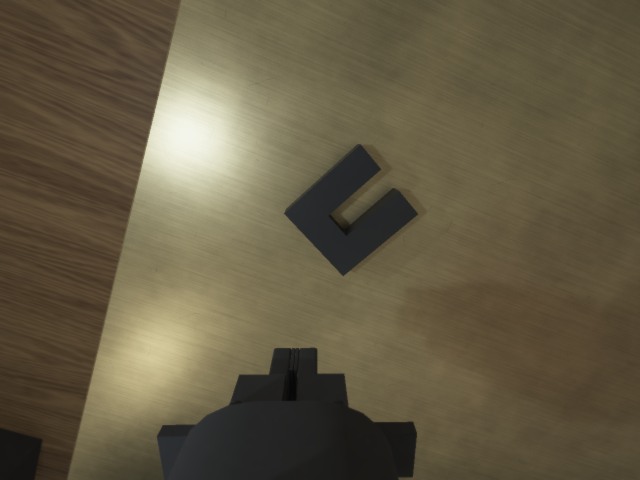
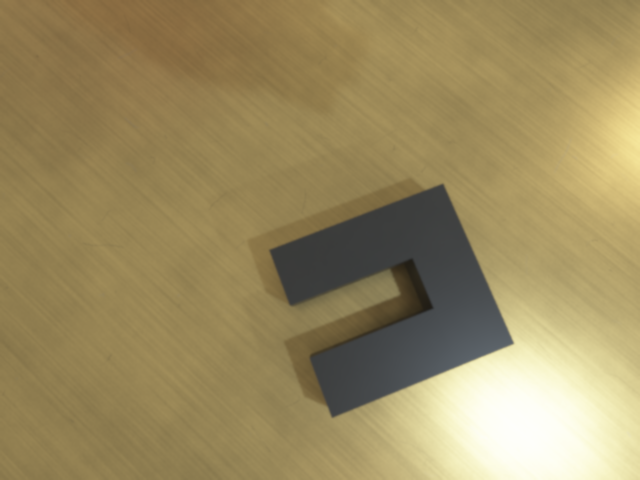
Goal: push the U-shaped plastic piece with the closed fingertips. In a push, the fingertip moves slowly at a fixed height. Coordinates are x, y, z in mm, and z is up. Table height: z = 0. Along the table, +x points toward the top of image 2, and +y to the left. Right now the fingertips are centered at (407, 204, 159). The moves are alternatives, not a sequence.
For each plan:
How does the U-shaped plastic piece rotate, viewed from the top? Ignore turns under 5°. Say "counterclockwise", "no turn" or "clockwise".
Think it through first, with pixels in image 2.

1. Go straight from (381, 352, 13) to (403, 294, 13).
Center of mass: (393, 294)
Path: (182, 286) to (310, 237)
Looking along the push, its line passes 38 mm left of the center of mass.
Pushing on the left turns it clockwise.
Answer: clockwise

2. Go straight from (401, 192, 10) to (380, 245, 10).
Center of mass: (393, 294)
Path: (527, 243) to (414, 288)
Looking along the push, its line passes 1 mm left of the center of mass.
That leaves almost no lever to turn it.
Answer: no turn

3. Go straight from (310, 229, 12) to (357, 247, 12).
Center of mass: (393, 294)
Path: (457, 448) to (413, 339)
The line of the push goes through the center of mass.
That leaves almost no lever to turn it.
Answer: no turn
